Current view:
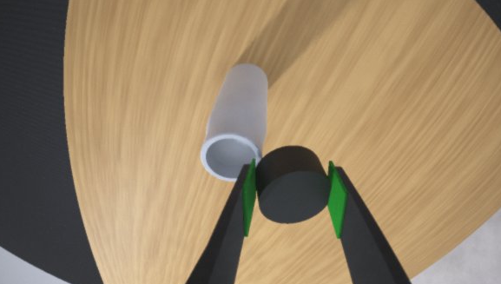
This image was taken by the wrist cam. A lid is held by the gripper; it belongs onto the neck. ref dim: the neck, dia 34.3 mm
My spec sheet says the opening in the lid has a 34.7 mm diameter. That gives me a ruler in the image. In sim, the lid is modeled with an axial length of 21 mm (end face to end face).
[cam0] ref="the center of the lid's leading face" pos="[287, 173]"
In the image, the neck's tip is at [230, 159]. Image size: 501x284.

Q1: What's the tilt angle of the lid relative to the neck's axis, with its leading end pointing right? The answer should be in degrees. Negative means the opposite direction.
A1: -9
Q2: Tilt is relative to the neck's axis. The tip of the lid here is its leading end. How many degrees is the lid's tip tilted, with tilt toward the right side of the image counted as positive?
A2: -9°
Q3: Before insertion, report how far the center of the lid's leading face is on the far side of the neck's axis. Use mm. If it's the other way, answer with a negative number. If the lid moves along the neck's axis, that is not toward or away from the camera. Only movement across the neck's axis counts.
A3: 5.2
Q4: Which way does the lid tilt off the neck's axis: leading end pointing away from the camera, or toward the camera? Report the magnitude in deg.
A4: away, 1 deg
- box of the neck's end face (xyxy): [201, 134, 260, 181]
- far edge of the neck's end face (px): [231, 181]
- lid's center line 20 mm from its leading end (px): [296, 199]
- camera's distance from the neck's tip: 14.1 cm
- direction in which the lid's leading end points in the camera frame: [-0.17, -0.62, 0.76]
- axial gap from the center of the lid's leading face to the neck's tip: 3.0 mm
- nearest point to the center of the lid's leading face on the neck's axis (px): [230, 163]
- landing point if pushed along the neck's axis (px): [287, 169]
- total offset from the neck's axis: 32.0 mm
